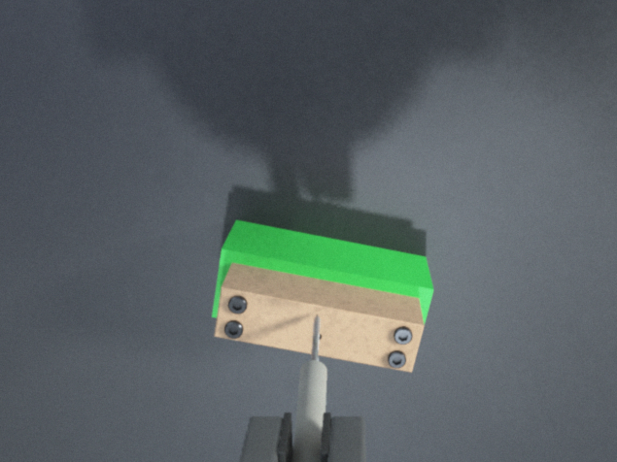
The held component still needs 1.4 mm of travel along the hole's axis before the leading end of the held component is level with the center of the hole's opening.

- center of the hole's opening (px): [318, 336]
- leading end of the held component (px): [317, 314]
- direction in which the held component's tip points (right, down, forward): [-0.01, -0.49, 0.87]
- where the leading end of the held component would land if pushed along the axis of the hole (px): [317, 312]
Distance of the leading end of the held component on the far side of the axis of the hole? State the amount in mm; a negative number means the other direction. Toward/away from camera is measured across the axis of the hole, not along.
-8
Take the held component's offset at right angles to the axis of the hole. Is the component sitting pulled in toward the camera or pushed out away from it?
Pulled in toward the camera, 8 mm.
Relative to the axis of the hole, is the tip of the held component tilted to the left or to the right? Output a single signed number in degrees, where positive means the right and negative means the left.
-2
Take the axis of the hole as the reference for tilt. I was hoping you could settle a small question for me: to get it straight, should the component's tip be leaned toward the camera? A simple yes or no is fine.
No
